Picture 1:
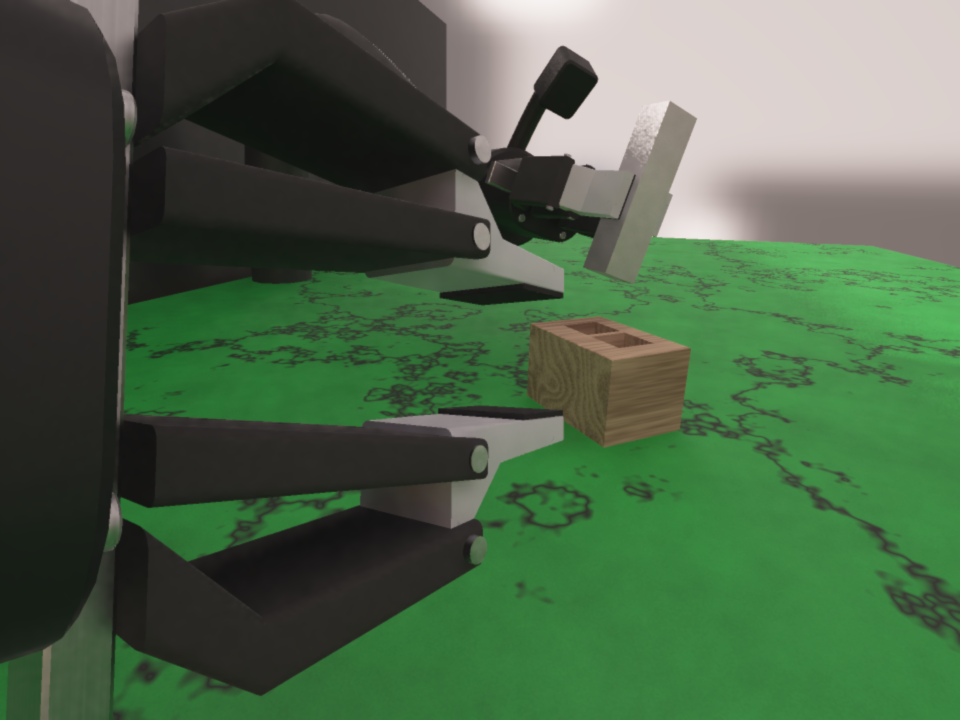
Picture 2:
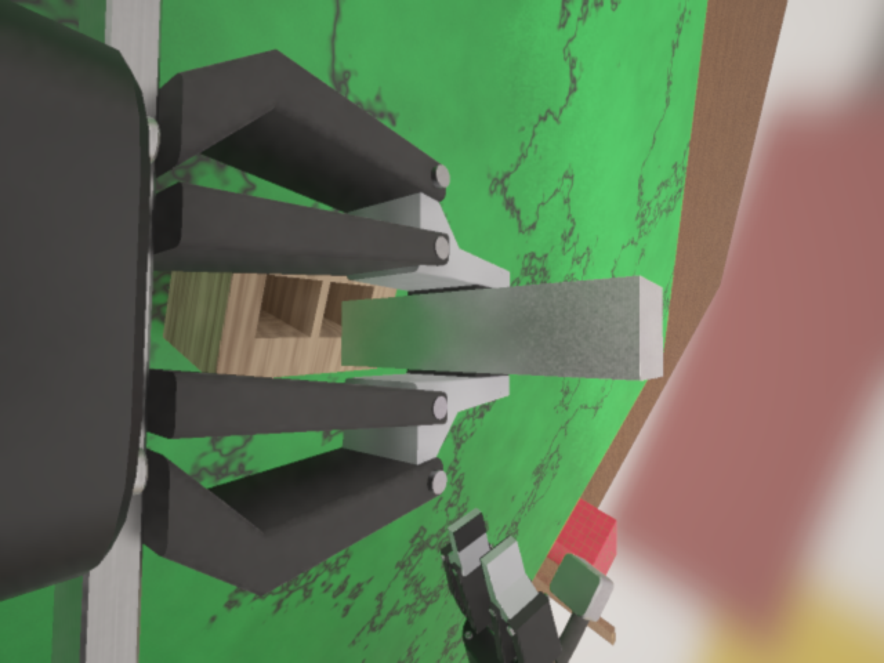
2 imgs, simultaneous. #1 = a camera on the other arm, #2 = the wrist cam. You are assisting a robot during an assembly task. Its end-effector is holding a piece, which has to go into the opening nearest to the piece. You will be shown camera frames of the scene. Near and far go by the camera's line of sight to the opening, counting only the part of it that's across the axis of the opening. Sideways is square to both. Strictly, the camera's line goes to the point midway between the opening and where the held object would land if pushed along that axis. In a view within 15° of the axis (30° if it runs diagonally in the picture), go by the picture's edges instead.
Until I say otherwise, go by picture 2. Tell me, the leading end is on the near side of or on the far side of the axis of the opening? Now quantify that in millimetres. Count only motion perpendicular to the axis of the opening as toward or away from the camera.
8.0 mm to the far side

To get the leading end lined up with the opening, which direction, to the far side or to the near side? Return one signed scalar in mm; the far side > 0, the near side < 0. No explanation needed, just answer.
-8.0

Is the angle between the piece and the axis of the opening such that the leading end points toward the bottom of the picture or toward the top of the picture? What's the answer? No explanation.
Down

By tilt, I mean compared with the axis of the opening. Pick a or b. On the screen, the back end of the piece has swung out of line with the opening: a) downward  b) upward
b
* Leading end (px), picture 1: (607, 275)
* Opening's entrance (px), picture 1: (591, 328)
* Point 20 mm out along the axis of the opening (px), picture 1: (594, 293)
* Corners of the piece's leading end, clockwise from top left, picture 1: (582, 267), (605, 272), (633, 284), (610, 278)
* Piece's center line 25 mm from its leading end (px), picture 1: (624, 230)
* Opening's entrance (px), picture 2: (290, 308)
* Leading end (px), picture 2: (365, 334)
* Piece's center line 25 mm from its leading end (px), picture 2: (423, 333)
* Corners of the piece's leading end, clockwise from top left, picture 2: (342, 301), (387, 306), (386, 364), (340, 365)
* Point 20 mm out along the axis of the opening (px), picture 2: (323, 326)
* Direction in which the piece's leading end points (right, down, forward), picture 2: [-0.79, 0.01, 0.61]
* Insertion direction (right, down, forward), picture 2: [-0.74, -0.33, 0.58]
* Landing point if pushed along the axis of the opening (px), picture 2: (312, 306)
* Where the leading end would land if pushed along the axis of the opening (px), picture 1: (602, 331)
